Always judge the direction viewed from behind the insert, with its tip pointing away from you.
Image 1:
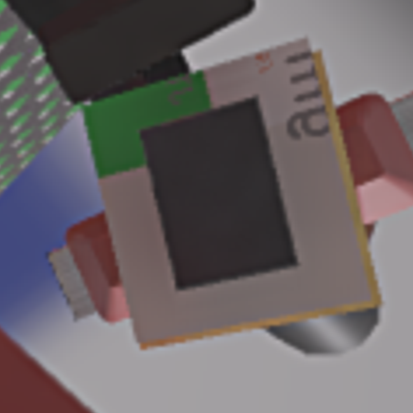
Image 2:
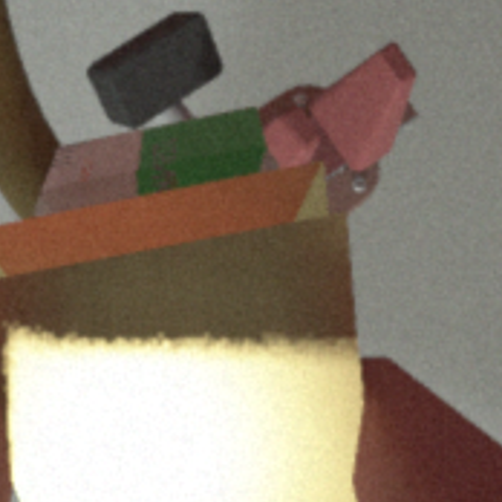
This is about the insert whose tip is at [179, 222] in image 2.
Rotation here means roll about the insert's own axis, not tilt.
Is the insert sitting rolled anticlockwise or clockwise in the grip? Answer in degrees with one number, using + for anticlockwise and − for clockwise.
11
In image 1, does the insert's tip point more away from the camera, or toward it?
toward
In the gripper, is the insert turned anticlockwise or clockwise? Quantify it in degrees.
anticlockwise, 11 deg
